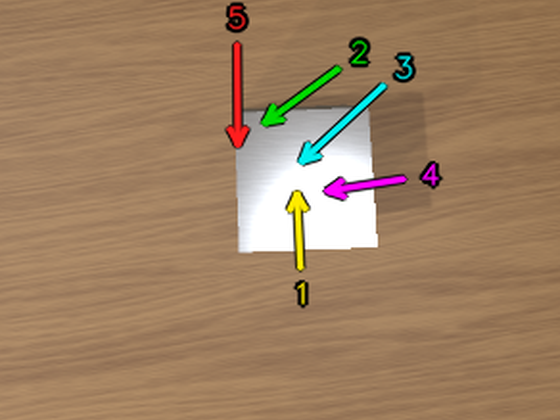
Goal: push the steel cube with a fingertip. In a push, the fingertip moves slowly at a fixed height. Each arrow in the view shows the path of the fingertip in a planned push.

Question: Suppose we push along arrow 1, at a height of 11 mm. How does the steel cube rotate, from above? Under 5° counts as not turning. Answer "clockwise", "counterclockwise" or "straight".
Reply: straight
